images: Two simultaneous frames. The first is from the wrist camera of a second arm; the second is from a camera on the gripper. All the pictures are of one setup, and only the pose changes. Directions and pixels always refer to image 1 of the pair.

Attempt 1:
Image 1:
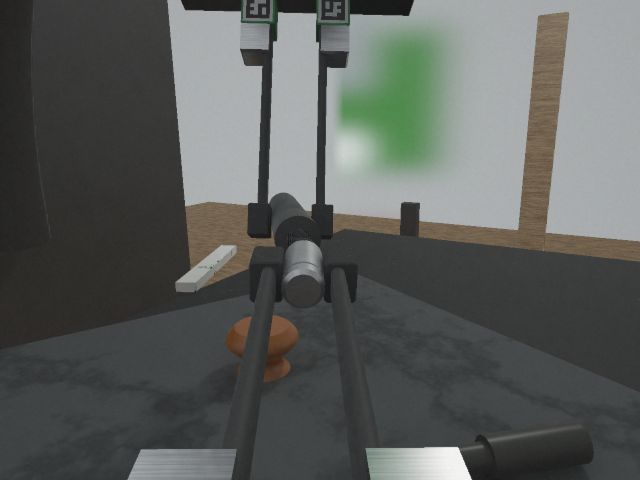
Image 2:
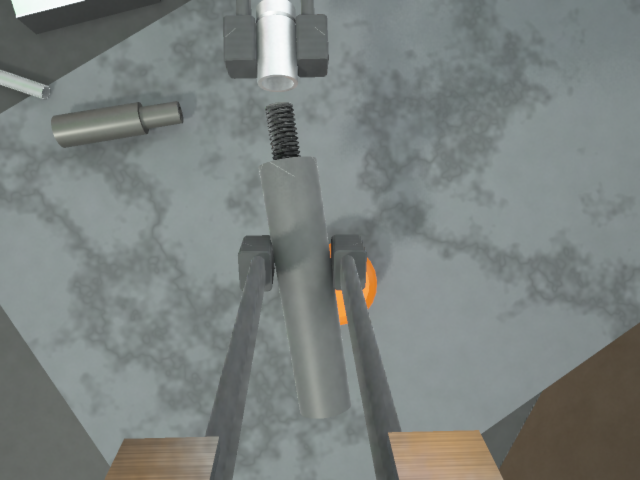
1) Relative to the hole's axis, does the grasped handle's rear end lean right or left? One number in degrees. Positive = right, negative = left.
-7
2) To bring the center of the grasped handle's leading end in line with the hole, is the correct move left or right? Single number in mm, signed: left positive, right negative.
-0.1
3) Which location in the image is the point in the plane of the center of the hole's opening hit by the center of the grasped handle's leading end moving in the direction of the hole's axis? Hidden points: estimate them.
[303, 258]
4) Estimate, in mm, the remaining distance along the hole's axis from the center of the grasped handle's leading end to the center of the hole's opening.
7.9 mm

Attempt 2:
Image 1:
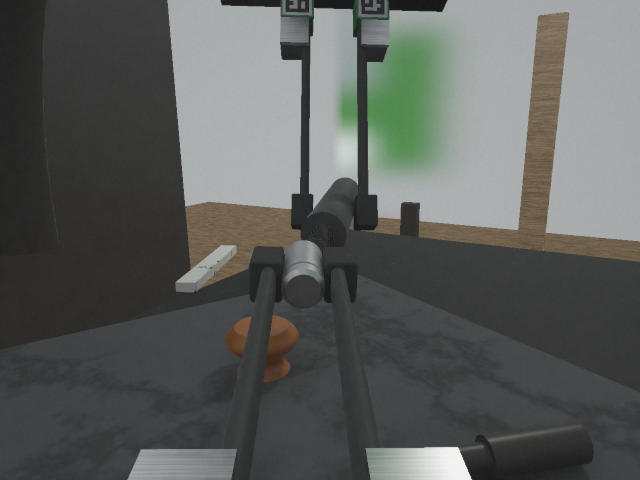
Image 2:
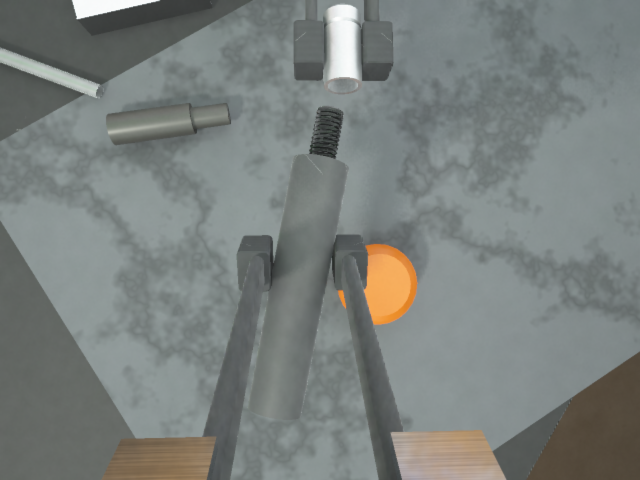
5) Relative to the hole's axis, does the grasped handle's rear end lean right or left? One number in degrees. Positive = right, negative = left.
+11
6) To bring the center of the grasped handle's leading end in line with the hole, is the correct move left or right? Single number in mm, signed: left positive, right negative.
+4.5
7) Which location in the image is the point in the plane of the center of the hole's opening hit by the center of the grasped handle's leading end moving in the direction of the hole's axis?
[315, 259]
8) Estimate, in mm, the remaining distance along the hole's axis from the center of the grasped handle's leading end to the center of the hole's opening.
9.3 mm
